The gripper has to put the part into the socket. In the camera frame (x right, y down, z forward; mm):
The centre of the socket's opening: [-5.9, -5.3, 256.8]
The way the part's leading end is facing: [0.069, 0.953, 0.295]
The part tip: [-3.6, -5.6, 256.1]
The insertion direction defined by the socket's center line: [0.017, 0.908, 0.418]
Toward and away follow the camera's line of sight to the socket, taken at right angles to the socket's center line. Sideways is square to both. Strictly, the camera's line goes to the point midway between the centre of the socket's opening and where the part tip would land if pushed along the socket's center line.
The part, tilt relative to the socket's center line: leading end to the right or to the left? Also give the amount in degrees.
right, 3°
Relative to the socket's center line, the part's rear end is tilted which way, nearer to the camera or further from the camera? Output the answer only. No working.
further
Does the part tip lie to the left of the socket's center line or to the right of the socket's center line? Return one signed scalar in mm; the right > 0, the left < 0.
2.4
